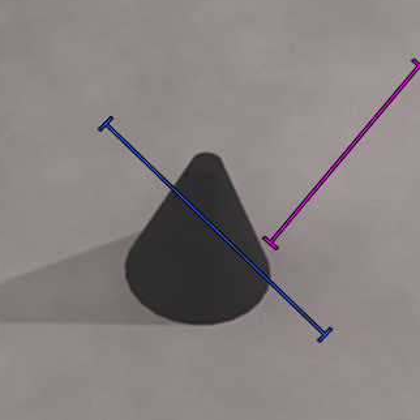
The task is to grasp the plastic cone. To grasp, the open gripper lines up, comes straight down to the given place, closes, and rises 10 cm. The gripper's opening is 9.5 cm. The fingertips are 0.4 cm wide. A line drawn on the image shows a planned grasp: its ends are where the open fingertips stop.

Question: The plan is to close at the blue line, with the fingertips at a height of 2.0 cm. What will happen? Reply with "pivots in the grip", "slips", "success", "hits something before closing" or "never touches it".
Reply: success
